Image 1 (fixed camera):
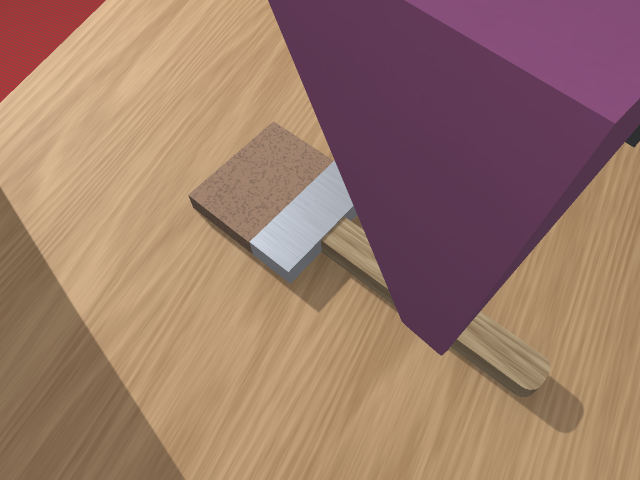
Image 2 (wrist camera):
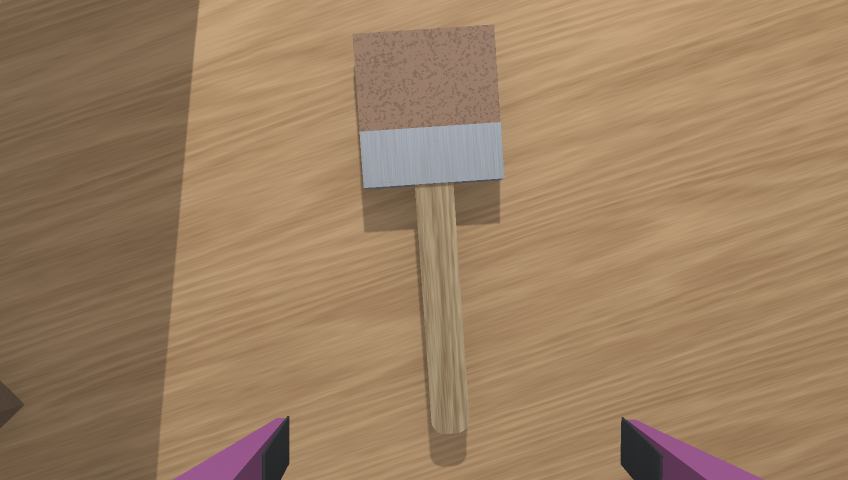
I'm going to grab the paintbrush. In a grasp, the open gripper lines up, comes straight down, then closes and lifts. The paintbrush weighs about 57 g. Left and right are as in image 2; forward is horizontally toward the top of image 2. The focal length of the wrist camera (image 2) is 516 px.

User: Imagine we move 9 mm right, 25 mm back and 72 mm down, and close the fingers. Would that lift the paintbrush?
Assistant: No.
